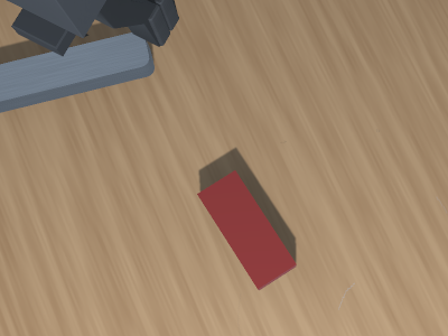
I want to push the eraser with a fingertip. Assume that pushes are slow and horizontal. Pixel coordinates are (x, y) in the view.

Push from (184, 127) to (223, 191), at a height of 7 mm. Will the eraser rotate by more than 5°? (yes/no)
no

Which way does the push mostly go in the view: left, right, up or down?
down
